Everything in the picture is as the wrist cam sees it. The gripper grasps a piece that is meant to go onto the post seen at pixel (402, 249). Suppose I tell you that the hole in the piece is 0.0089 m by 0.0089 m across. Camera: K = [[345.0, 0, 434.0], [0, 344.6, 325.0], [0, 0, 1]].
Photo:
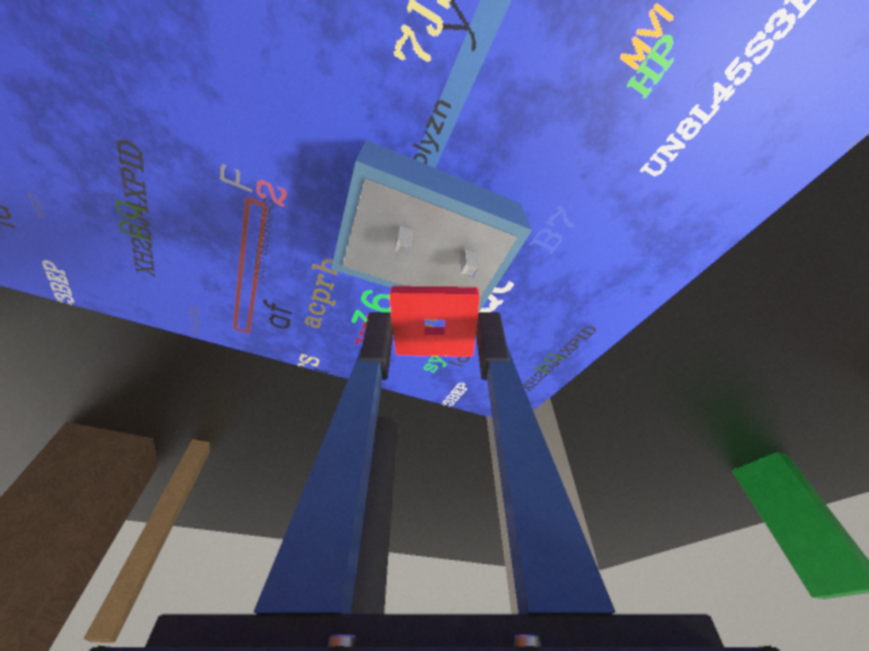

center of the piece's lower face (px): [434, 319]
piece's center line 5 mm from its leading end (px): [434, 326]
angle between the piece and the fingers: 2°
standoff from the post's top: 63 mm
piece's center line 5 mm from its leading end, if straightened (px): [434, 327]
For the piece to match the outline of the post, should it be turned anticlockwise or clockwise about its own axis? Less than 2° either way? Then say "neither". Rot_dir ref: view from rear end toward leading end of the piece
clockwise
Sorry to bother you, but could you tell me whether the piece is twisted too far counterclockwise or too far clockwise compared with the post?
Counterclockwise
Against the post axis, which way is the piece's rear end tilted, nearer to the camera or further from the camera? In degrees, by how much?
1° nearer
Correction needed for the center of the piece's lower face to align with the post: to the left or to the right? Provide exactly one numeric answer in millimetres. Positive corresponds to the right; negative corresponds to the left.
-18
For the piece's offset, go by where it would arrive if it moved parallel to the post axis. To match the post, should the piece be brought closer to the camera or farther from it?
Farther
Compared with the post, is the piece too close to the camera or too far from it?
Too close
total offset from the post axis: 19 mm
